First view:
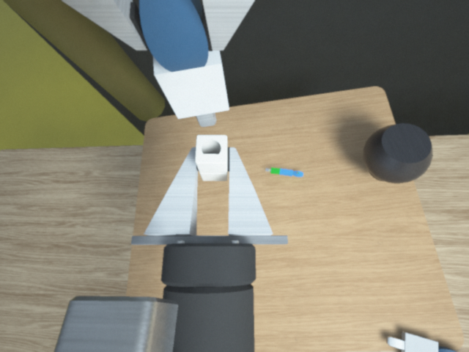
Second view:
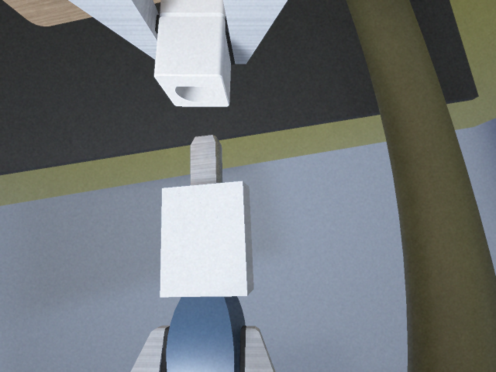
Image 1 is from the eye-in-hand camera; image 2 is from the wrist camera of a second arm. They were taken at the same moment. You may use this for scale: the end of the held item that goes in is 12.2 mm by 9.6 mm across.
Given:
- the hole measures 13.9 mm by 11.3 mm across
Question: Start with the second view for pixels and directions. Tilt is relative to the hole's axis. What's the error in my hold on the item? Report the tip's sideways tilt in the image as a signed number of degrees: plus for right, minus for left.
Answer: -3°
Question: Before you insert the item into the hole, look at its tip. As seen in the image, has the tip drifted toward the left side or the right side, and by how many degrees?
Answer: The left side, 3 degrees
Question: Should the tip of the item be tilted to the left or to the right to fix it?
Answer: The tip should be tilted to the right.
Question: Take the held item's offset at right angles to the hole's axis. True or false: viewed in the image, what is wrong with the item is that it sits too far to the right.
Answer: True
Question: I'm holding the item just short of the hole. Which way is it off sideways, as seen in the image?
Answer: Right.
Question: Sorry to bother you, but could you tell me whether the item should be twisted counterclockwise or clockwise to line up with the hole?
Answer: Clockwise
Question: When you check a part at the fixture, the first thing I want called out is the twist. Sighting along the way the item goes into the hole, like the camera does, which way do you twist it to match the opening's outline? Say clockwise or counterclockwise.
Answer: clockwise
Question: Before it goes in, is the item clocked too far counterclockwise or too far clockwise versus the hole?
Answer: counterclockwise
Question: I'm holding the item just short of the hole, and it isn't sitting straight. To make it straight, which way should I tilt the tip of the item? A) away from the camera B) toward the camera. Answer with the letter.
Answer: B
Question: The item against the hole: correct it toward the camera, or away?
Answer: toward the camera
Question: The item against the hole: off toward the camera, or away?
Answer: away
